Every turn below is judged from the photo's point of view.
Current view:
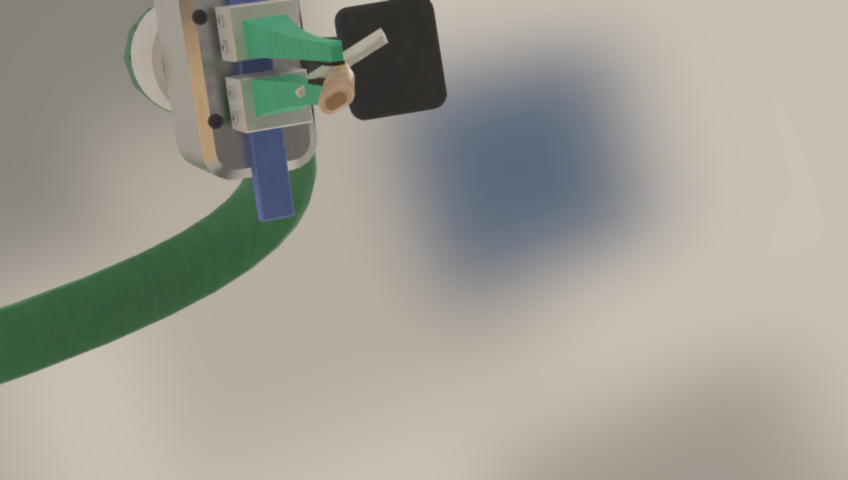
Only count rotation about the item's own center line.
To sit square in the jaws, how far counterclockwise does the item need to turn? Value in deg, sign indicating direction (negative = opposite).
-26
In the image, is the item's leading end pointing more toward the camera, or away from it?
Toward
